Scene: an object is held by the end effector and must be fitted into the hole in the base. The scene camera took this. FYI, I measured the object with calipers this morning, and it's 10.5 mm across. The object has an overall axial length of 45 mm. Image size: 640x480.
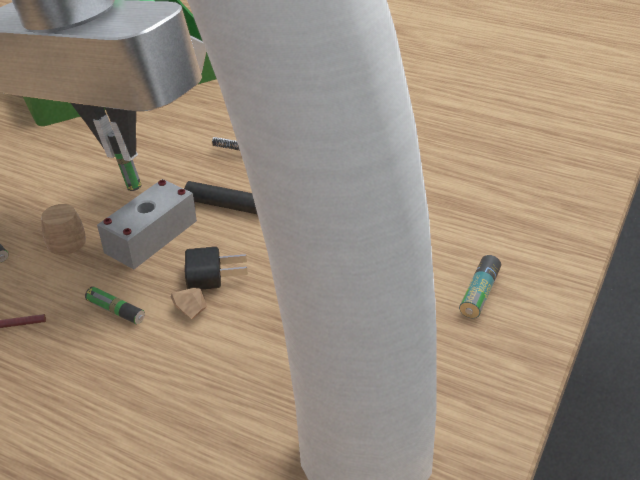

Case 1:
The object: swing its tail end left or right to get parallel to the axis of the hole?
right

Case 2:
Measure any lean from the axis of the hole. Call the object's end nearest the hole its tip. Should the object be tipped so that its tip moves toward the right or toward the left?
Its tip should move toward the left.

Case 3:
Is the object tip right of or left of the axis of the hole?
left

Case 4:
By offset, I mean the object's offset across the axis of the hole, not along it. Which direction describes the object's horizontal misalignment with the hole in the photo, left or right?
Left

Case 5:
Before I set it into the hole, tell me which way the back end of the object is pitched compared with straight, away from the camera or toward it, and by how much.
Away from the camera by 8°

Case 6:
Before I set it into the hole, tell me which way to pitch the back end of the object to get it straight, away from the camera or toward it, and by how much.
Toward the camera by 8°

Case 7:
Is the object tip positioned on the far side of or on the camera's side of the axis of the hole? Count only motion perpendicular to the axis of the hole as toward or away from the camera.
far side

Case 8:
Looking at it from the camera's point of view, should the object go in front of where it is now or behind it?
front

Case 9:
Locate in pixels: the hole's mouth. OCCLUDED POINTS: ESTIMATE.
(145, 206)

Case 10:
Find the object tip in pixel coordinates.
(134, 187)

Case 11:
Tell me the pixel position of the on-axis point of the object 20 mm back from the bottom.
(125, 163)

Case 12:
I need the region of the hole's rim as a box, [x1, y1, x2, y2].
[136, 201, 154, 212]

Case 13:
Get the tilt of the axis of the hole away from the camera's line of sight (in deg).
53°

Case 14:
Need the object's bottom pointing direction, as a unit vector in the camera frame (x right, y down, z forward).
[0.19, 0.81, 0.56]

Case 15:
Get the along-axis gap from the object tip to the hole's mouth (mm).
12.6 mm

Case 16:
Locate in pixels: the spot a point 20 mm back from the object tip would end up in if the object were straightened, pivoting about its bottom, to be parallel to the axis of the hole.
(130, 164)

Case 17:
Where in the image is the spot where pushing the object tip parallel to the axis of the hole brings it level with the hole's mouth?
(137, 201)

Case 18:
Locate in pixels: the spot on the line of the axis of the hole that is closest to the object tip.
(142, 192)
